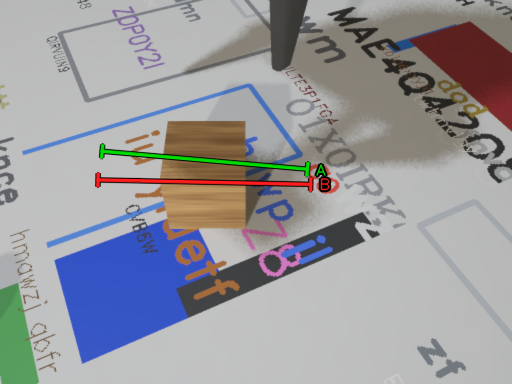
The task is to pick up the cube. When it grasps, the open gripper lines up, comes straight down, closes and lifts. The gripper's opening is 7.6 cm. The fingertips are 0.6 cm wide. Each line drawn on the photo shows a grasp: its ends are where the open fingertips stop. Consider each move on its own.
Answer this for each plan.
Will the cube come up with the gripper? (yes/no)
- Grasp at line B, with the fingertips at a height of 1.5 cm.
yes
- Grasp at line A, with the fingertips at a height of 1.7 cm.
yes
